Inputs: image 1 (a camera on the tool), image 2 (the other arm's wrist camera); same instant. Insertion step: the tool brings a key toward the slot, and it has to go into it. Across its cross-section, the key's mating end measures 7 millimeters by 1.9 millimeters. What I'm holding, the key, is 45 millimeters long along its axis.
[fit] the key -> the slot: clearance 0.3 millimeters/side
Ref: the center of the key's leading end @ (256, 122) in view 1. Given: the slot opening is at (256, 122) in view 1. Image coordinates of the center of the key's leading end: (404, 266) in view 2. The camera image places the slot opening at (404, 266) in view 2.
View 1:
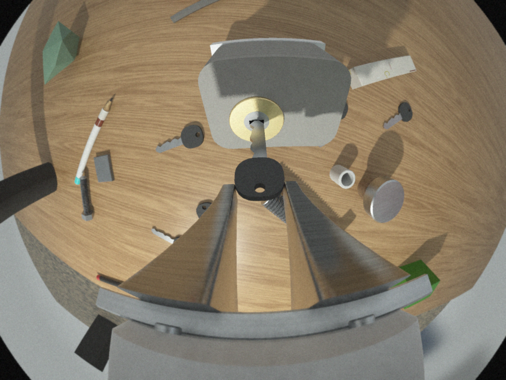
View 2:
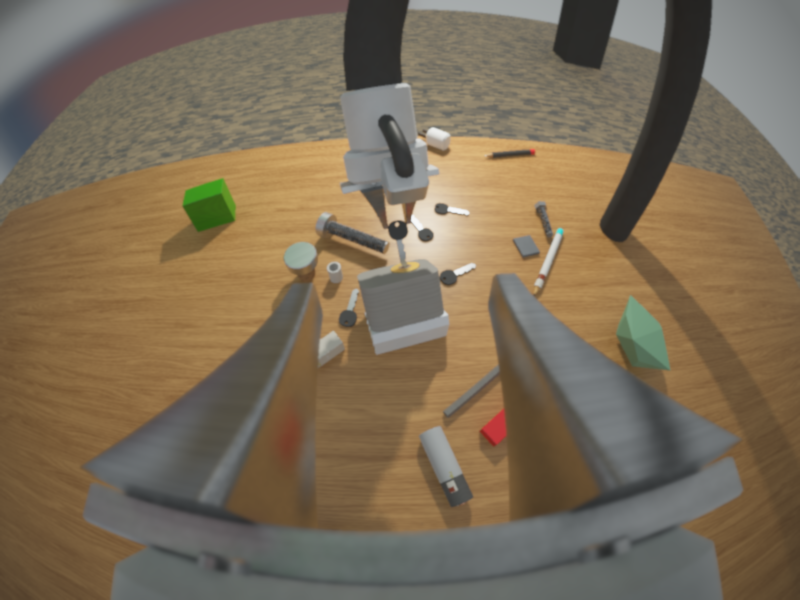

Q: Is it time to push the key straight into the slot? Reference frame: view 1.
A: Yes. It's lined up and straight, so push it straight in.
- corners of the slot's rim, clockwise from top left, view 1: (249, 120), (264, 119), (264, 123), (249, 124)
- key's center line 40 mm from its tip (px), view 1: (259, 186)
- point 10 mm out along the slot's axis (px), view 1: (257, 134)
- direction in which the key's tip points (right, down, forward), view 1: [-0.02, -0.83, 0.55]
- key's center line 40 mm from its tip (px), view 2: (397, 225)
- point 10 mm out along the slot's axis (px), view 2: (403, 256)
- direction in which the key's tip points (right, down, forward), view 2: [0.19, 0.91, 0.36]
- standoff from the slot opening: 0 mm
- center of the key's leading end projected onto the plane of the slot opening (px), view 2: (404, 266)
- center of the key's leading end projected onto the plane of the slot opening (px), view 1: (256, 121)
